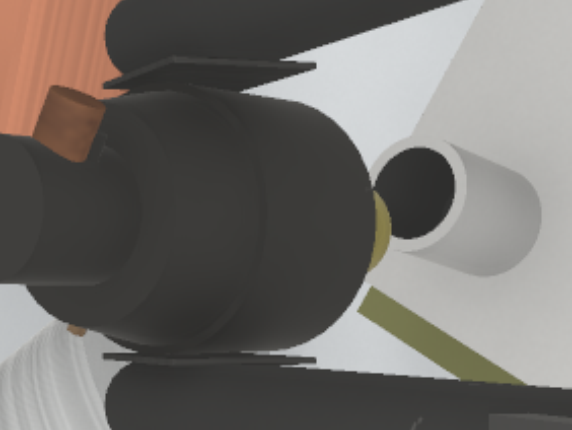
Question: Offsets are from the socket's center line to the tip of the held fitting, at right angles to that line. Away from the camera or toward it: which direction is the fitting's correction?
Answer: Away from the camera.
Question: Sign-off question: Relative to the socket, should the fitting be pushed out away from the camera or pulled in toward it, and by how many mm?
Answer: Out away from the camera, 2.6 mm
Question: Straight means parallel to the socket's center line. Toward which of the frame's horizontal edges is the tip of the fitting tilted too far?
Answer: Toward the top edge
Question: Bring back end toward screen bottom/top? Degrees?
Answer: Toward screen top, 8°
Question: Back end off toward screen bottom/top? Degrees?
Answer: Toward screen bottom, 8°
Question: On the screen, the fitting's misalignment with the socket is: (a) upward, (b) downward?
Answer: (b) downward
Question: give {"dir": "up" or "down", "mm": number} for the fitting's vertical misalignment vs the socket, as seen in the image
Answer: {"dir": "down", "mm": 6.5}
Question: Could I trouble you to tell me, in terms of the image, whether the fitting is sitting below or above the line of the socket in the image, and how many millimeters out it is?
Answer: Below, 6.5 mm
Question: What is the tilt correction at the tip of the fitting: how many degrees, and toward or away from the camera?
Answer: 4° toward the camera
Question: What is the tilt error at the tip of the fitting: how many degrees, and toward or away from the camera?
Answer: 4° away from the camera
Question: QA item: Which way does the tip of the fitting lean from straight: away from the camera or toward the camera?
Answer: The tip leans 4° away from the camera.
